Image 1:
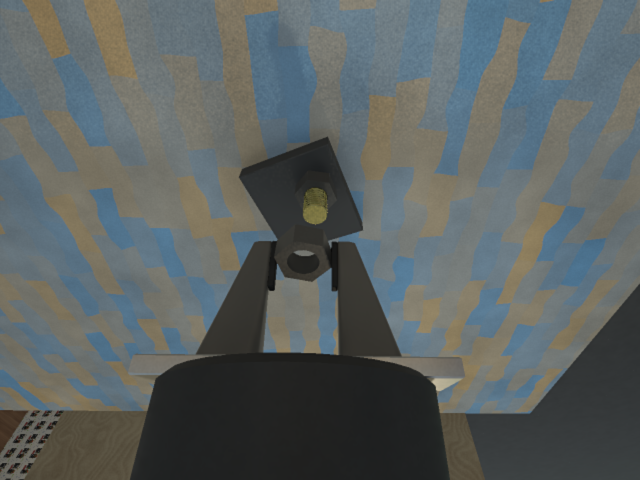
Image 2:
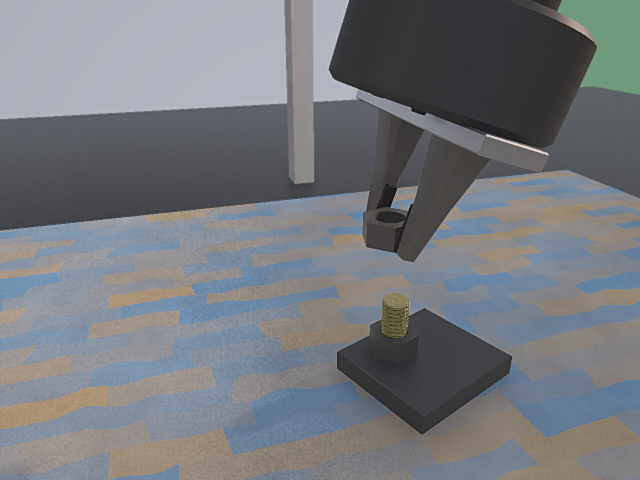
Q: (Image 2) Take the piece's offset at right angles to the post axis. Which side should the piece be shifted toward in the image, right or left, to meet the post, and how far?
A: Right, 4.8 mm
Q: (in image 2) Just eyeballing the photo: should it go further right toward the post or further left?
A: It should go further right.
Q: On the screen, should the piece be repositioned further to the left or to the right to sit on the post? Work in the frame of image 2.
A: It should be repositioned further to the right.
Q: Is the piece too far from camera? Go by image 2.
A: No
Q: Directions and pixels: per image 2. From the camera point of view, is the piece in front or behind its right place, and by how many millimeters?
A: In front, 5.8 mm
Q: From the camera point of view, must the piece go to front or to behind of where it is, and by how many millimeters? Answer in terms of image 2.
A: To behind, 5.8 mm
